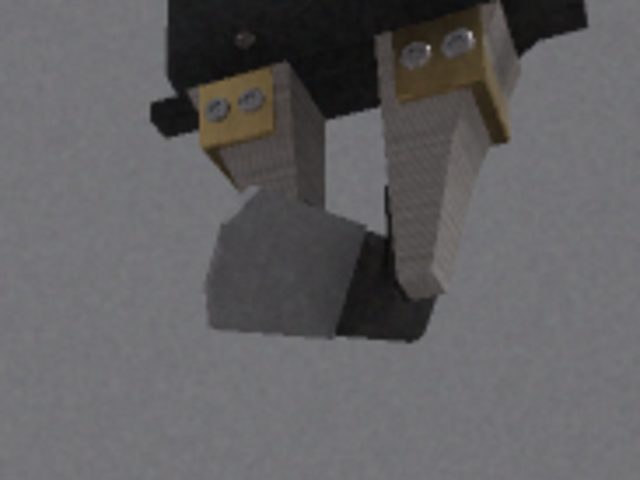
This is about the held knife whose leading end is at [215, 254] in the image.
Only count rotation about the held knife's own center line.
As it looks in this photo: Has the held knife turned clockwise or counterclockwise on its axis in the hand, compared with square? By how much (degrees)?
23.2° clockwise

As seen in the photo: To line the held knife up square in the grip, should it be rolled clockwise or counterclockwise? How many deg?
23.2° counterclockwise

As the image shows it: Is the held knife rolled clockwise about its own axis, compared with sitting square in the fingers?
Yes

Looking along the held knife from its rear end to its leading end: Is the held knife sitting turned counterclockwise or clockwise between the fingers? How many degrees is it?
23.2° counterclockwise
